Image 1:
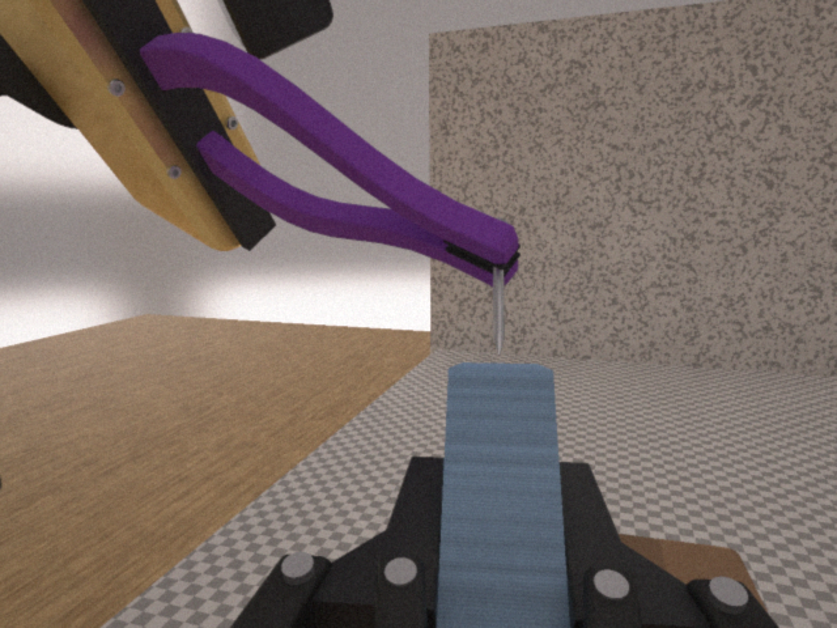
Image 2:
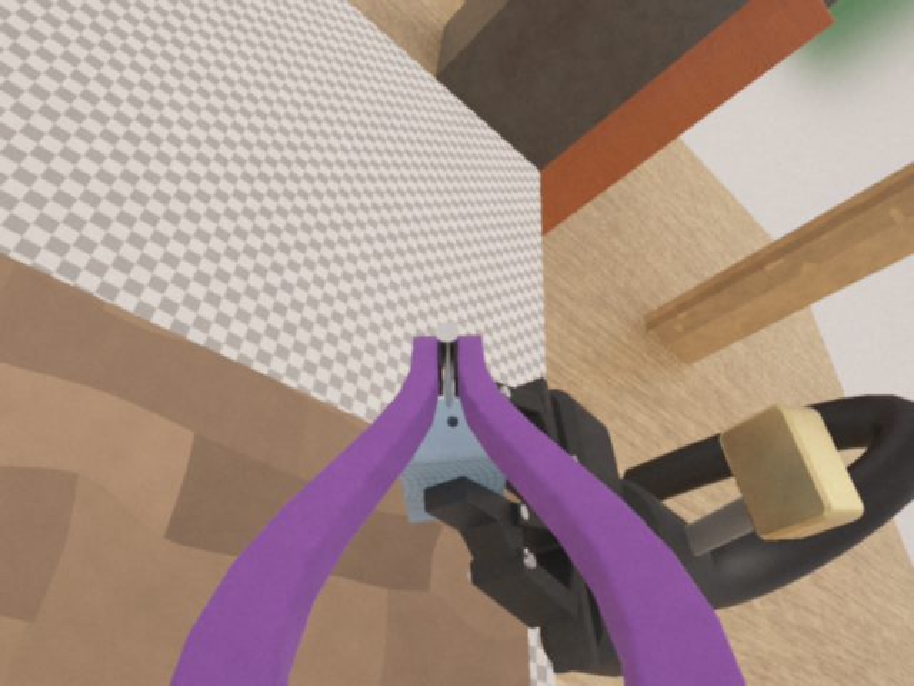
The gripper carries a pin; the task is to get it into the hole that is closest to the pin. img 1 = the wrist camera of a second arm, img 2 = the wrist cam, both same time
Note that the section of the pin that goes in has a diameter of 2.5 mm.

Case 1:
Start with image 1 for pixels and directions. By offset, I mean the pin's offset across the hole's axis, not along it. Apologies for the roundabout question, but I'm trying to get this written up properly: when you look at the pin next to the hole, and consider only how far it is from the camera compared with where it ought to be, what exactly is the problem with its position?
It's too far from the camera

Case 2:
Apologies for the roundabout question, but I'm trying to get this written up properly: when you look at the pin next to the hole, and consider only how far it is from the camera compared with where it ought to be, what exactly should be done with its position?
Move it closer to the camera
